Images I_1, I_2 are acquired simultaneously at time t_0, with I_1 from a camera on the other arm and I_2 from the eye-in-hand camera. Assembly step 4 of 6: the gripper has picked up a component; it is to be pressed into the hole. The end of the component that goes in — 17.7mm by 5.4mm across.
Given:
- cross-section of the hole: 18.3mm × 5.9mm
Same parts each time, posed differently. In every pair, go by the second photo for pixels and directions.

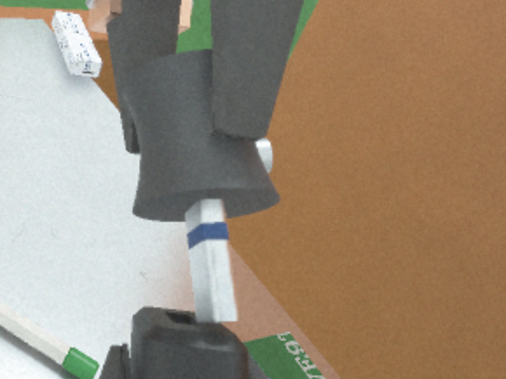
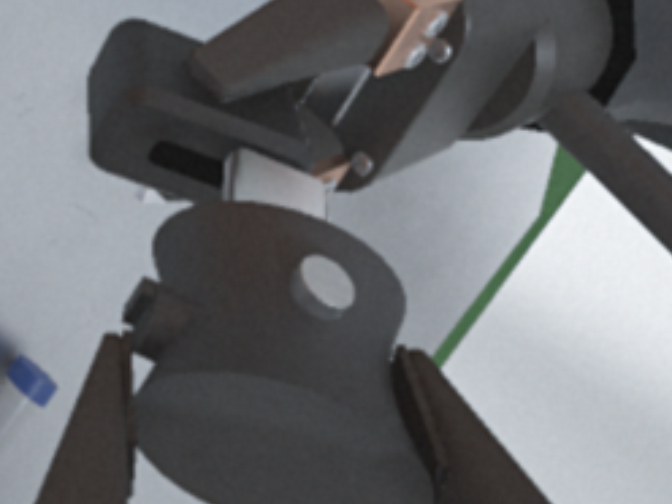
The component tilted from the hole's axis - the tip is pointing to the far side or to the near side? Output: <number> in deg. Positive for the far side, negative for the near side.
-1

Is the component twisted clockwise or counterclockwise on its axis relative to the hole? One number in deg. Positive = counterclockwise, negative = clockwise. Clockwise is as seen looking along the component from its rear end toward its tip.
3

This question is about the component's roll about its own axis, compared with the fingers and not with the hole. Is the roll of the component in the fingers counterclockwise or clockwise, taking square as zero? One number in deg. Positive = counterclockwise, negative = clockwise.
-19

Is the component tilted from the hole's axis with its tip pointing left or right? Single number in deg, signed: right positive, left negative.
11

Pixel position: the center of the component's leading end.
(275, 173)

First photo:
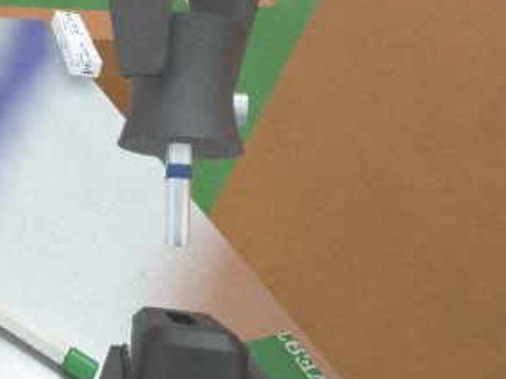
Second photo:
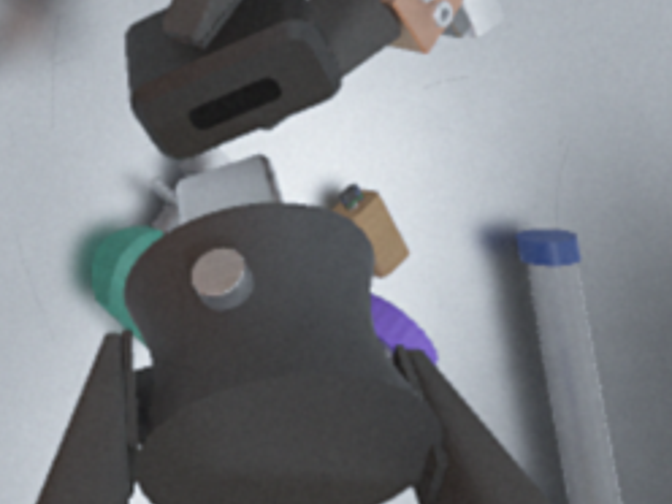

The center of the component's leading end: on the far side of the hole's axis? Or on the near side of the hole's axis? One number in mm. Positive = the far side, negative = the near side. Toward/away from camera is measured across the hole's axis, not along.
3.0

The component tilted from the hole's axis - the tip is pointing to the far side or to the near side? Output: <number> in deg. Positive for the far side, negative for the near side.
0

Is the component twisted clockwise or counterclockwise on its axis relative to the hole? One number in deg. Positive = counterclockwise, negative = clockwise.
-4

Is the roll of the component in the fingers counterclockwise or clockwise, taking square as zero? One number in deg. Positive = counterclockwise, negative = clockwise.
28

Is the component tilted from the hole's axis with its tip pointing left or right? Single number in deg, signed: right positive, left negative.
0

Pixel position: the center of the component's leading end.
(224, 176)
